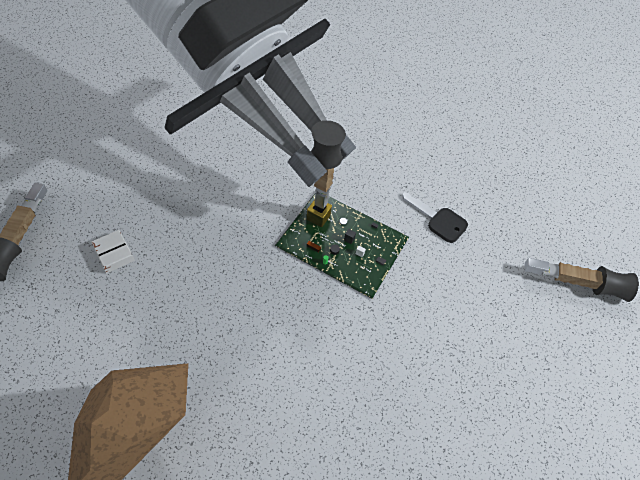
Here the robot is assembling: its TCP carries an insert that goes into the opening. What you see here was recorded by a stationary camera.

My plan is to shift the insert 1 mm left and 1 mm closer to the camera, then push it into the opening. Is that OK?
Yes. It's already straight, so go ahead.
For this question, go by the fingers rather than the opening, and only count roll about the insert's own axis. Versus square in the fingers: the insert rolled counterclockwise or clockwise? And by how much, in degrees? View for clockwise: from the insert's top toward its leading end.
Can't tell exactly from this view: somewhere between 2° clockwise and 25° counterclockwise. A closer look or another angle would help.
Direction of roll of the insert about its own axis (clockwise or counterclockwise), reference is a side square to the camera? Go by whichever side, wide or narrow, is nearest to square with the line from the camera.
clockwise
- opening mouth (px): (319, 207)
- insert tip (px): (321, 203)
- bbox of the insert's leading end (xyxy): [313, 197, 328, 209]
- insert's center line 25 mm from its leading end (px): (323, 181)
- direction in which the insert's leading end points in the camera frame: [-0.06, 0.52, 0.85]
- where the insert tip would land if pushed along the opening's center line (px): (320, 205)
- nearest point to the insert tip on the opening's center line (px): (319, 204)
